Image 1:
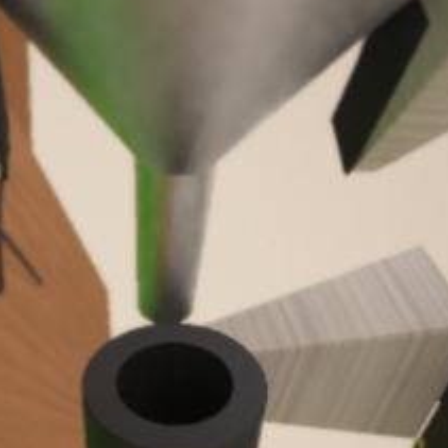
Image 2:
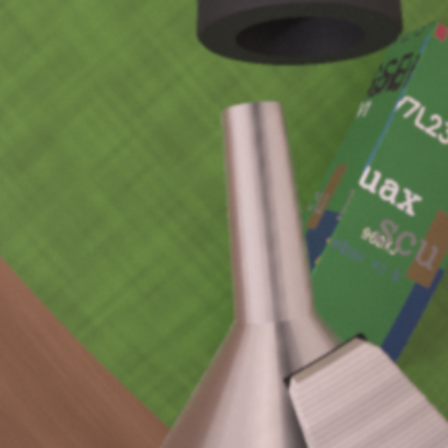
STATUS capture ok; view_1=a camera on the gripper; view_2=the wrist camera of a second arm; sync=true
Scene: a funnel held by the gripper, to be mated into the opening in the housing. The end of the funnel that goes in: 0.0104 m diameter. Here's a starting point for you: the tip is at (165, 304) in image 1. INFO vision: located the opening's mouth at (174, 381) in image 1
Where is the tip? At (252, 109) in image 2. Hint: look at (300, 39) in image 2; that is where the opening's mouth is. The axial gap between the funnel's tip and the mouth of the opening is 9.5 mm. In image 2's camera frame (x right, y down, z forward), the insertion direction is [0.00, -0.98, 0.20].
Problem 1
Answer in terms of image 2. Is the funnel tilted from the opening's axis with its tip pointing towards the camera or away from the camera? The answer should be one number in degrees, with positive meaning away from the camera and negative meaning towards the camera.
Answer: 0.4
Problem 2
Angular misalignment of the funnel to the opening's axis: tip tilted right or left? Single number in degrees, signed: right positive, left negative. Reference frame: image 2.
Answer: -6.1
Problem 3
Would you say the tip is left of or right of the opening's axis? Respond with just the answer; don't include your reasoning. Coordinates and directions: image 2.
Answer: Left
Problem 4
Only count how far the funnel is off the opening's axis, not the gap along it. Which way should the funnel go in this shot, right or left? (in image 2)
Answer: It should go right.
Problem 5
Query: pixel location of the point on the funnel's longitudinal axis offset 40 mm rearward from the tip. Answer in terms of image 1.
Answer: (182, 54)
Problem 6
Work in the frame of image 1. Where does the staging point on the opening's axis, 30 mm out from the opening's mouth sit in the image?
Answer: (181, 209)
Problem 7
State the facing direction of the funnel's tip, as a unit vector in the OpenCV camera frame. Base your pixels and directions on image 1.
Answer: [0.03, 0.67, 0.74]
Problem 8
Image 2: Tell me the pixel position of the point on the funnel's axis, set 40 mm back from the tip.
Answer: (285, 412)
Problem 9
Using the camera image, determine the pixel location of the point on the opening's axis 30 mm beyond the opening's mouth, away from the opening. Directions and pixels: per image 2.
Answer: (305, 267)
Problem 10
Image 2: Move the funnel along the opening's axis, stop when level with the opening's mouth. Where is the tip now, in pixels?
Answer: (250, 39)
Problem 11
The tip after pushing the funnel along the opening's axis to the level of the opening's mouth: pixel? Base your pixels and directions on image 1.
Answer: (163, 351)
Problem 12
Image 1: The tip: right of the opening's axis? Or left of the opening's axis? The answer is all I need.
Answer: Left
